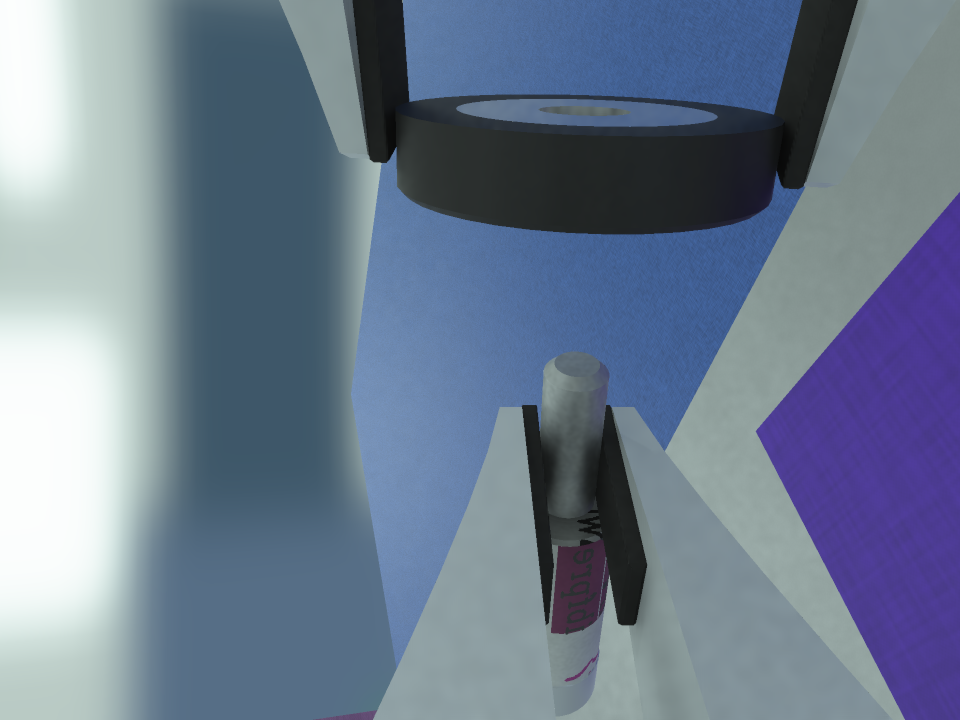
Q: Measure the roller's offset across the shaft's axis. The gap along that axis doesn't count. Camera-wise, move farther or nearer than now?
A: Nearer
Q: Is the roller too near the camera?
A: No
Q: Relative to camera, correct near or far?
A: Near
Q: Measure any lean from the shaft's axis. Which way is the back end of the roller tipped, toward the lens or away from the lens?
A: Away from the lens
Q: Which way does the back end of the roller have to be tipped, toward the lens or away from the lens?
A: Toward the lens
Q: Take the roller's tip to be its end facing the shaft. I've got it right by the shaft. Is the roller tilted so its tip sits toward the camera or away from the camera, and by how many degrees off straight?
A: Tip toward the camera, 10°
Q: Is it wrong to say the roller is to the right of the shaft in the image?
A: Yes
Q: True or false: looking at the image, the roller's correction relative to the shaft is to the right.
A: True
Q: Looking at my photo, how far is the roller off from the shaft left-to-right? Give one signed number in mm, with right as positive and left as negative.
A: -1.6 mm
